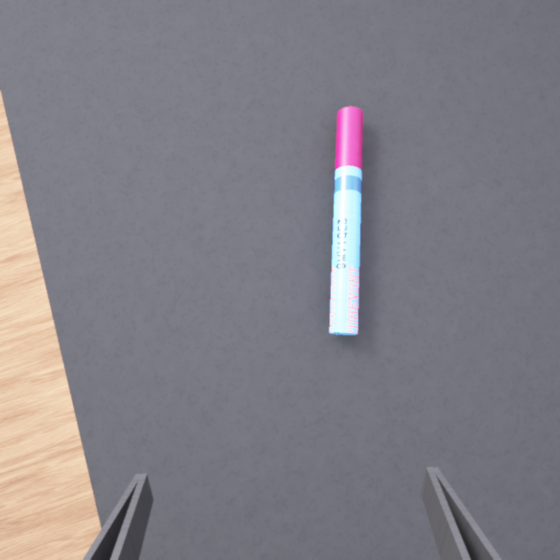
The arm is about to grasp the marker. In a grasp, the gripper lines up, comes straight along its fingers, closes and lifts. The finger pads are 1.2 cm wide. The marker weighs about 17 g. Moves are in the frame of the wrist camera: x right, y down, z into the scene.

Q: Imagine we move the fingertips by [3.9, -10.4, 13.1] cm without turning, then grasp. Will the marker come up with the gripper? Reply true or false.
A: true

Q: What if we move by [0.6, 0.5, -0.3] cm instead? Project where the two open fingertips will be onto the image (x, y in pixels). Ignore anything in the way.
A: [168, 510] and [449, 504]

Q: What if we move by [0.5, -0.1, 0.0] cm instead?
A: [166, 484] and [440, 478]
